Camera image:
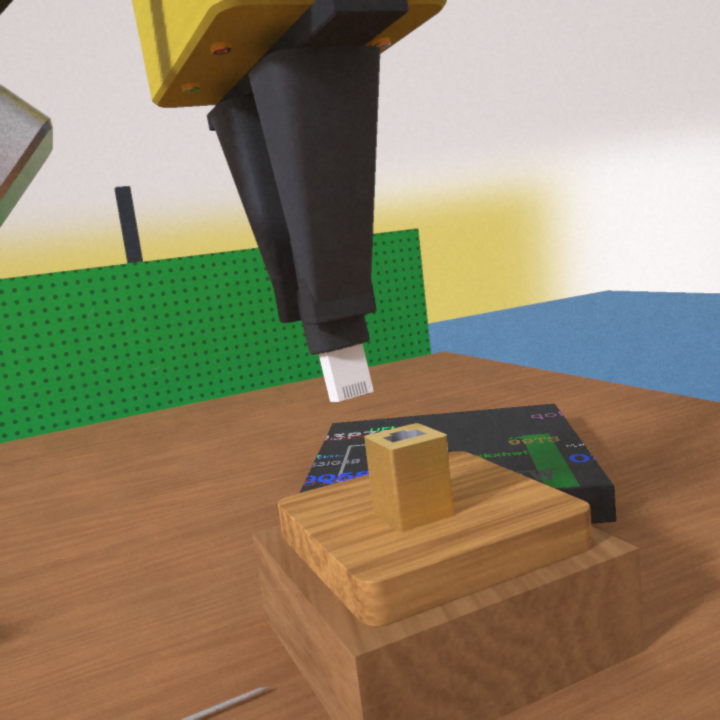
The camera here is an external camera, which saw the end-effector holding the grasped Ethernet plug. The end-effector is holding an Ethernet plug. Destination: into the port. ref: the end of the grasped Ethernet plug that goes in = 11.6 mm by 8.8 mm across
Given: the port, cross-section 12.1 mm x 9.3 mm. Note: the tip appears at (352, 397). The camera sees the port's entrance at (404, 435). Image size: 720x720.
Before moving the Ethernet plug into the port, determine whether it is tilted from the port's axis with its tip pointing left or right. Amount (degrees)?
Right, 7 degrees

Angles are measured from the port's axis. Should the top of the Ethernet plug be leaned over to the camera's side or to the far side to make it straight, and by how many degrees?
To the camera's side, 7 degrees.

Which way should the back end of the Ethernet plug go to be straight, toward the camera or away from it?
Toward the camera, by 7°.

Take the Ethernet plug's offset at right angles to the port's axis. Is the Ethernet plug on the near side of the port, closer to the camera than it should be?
Yes

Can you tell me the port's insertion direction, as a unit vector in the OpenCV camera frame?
[0.12, 0.98, 0.17]

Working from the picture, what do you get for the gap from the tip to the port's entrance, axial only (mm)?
15.8 mm

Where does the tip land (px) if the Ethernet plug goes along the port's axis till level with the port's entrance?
(358, 447)

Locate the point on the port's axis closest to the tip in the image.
(399, 386)
